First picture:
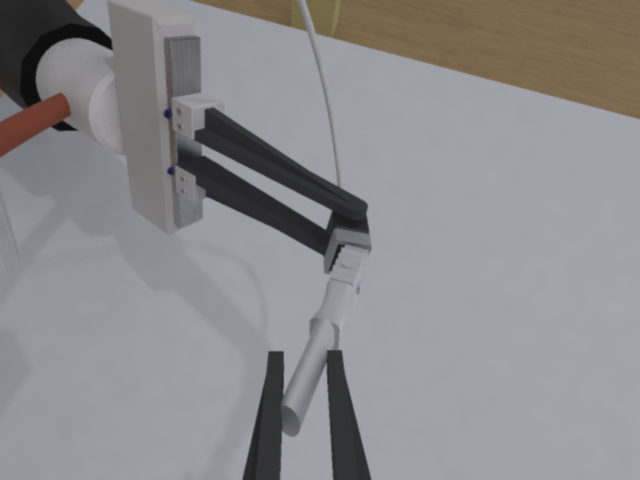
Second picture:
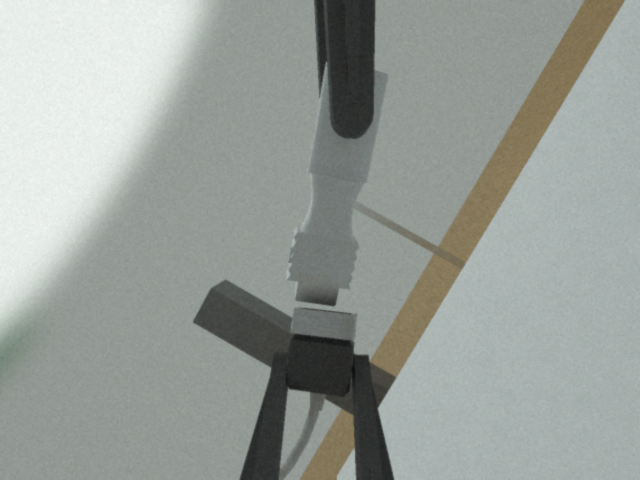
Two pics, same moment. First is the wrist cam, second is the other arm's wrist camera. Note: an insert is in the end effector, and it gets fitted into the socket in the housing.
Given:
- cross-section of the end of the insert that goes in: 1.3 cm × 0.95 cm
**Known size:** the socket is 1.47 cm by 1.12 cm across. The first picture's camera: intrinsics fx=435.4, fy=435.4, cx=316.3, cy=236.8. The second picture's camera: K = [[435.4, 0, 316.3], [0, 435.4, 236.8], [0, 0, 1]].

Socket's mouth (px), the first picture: (347, 260)
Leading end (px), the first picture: (356, 258)
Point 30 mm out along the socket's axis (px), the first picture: (352, 316)
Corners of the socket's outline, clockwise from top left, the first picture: (338, 244), (365, 249), (355, 274), (329, 270)
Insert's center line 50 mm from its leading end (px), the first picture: (313, 360)
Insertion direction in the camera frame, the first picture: [0.00, -0.64, 0.77]
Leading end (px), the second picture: (314, 298)
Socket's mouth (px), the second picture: (326, 310)
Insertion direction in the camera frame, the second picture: [-0.11, 0.99, -0.13]
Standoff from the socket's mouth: 3.4 mm
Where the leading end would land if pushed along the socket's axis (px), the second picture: (313, 309)
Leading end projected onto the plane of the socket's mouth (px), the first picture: (355, 252)

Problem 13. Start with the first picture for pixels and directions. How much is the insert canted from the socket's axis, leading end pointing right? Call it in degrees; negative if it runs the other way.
20

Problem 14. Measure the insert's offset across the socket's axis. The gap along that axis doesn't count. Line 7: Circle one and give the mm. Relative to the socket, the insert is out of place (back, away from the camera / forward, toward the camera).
Forward, toward the camera, 3.6 mm

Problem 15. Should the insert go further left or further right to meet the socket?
left

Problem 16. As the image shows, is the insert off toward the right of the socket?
Yes

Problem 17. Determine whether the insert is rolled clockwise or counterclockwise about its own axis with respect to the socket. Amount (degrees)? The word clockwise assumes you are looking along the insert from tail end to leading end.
Counterclockwise, 13°

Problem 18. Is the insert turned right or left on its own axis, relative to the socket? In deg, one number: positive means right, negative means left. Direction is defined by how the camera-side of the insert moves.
-13
